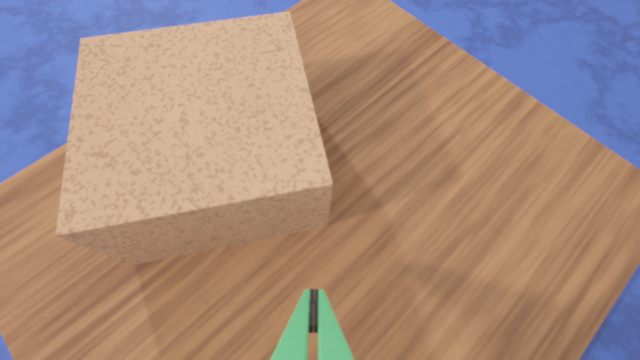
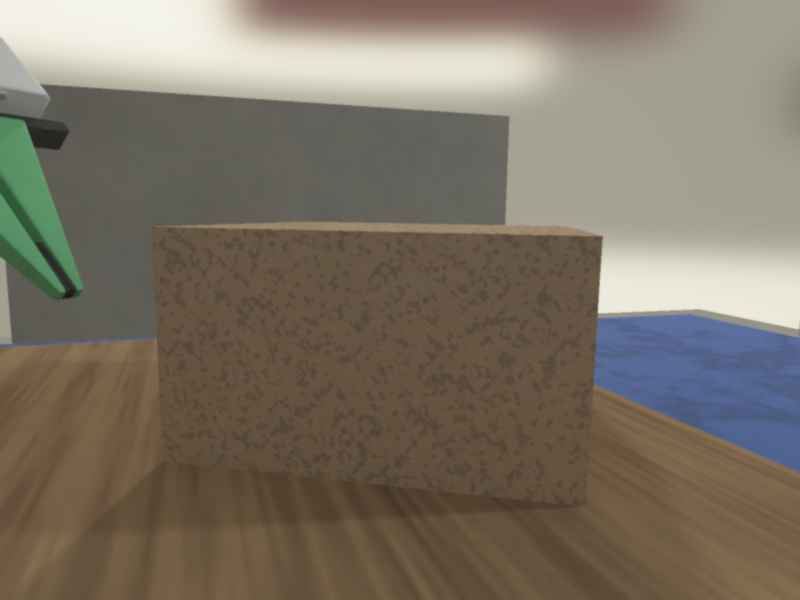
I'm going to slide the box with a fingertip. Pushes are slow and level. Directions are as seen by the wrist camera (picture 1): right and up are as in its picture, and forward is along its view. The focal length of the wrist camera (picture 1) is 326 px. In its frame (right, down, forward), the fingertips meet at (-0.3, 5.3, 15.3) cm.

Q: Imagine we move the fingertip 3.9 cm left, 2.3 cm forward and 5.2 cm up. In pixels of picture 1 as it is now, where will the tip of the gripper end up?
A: (243, 181)

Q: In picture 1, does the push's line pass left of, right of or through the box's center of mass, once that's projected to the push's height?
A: Through it

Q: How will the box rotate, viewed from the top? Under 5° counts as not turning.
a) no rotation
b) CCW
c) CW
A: a
